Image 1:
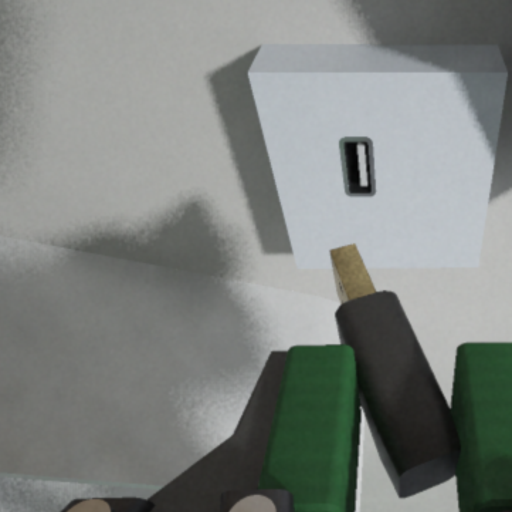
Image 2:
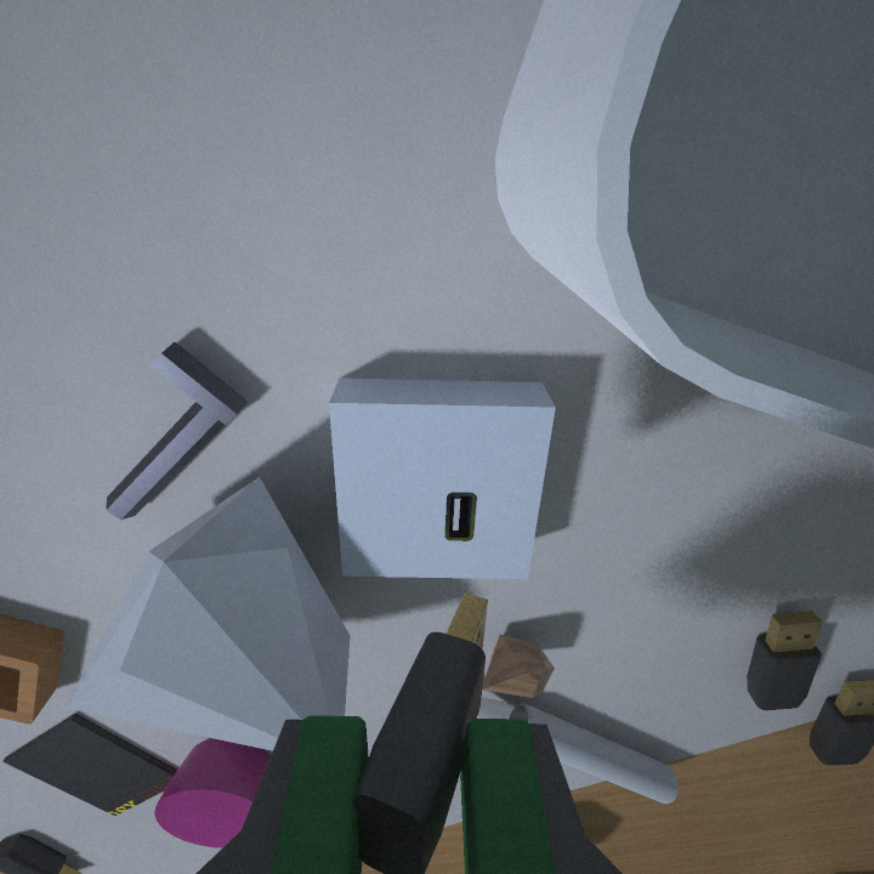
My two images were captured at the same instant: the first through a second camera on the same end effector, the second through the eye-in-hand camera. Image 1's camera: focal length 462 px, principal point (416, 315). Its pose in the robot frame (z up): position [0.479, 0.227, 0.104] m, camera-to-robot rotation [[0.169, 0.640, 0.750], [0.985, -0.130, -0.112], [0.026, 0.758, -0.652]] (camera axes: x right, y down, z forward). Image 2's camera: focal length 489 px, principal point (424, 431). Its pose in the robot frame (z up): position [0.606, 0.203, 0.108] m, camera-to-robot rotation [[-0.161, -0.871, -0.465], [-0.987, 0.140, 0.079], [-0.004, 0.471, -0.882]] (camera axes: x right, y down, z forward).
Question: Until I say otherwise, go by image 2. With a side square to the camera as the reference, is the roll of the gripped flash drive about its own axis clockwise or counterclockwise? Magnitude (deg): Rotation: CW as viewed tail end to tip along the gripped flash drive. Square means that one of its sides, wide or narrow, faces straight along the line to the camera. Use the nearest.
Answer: Counterclockwise, 12°
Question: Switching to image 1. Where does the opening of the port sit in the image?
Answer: (358, 168)
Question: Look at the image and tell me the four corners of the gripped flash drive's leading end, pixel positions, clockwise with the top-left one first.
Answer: (328, 248), (355, 241), (360, 287), (336, 293)
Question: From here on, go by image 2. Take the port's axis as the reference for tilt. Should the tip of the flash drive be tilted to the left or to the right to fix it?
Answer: The tip should be tilted to the left.
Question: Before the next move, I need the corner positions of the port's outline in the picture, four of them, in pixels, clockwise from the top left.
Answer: (451, 495), (472, 496), (469, 537), (448, 537)
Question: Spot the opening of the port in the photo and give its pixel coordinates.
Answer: (460, 517)
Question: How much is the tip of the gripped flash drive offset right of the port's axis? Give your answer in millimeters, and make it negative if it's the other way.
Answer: 1
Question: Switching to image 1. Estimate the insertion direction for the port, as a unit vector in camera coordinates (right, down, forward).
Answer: [-0.03, -0.76, 0.65]
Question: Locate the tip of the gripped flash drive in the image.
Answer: (345, 269)
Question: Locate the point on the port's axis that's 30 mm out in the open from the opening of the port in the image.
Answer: (348, 263)
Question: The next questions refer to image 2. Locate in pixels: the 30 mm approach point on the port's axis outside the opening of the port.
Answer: (470, 617)
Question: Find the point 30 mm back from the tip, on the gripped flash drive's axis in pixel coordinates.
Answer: (413, 776)
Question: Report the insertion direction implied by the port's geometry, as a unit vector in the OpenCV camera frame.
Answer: [0.00, -0.47, 0.88]
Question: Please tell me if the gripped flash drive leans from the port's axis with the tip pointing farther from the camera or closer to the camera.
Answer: Farther
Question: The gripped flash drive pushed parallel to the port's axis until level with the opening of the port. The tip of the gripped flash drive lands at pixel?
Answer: (462, 515)
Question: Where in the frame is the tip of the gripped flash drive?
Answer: (473, 620)
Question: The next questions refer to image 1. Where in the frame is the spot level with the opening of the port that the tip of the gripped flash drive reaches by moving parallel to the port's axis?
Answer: (356, 170)
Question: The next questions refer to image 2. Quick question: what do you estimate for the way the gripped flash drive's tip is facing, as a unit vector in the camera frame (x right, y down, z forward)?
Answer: [0.35, -0.34, 0.87]
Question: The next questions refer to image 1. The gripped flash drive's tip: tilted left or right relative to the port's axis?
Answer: Left
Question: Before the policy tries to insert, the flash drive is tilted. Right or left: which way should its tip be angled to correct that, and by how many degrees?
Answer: Right, 21 degrees
